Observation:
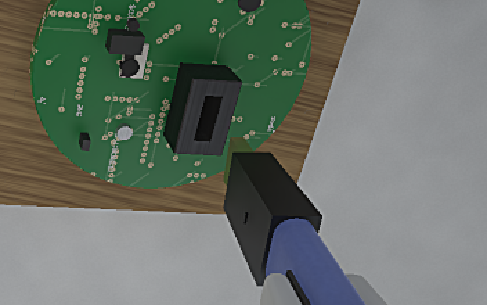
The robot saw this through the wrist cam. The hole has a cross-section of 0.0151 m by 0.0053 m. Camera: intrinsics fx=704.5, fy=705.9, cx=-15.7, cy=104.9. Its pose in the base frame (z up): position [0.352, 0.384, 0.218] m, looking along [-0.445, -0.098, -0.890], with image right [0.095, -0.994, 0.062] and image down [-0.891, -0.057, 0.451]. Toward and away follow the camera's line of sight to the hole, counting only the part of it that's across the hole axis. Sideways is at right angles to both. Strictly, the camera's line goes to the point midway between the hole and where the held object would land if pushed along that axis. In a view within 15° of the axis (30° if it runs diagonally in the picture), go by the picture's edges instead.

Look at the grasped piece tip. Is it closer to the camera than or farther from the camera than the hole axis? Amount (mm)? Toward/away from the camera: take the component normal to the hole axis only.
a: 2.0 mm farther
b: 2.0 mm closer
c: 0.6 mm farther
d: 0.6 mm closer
b

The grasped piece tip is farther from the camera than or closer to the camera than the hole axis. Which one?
closer

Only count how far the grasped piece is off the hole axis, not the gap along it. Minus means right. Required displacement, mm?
-0.8 mm

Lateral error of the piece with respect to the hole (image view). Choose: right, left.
Left

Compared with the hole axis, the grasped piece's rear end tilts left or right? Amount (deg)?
left, 3 deg

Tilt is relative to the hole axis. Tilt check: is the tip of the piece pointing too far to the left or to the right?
right

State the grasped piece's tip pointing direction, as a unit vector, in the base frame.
[0.00, -0.07, -1.00]

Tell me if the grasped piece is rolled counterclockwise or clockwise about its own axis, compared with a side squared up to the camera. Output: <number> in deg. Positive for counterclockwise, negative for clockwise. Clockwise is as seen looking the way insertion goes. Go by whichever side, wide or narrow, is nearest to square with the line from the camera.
-34

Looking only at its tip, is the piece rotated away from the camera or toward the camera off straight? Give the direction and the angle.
Away from the camera, 3°

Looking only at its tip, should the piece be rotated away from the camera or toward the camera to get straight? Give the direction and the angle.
Toward the camera, 3°

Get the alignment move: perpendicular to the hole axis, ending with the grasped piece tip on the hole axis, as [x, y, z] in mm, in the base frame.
[-0.9, -1.9, 0.0]

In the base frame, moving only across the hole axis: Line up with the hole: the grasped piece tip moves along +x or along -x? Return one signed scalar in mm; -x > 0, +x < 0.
0.9

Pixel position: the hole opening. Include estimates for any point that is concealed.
[207, 119]

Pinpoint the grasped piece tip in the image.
[232, 158]

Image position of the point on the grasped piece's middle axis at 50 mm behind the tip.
[309, 286]

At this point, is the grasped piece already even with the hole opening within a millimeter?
no

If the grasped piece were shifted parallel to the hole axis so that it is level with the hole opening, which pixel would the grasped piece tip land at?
[202, 116]

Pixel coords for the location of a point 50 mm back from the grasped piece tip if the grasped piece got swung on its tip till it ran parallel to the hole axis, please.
[327, 288]
